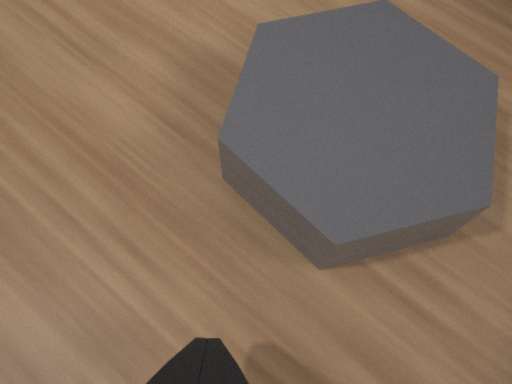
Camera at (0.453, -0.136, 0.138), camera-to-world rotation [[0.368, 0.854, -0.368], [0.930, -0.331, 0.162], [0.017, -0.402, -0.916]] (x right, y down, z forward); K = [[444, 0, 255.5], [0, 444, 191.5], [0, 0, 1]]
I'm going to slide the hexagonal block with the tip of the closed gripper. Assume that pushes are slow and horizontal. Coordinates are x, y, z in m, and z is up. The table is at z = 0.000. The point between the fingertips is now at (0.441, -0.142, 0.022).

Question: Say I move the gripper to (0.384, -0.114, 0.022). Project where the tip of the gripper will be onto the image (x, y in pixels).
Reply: (233, 128)

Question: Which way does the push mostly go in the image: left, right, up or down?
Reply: up

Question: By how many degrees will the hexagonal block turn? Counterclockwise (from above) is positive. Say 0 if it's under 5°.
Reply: -13

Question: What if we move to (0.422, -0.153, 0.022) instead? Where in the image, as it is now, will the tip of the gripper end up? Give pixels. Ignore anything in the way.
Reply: (142, 292)
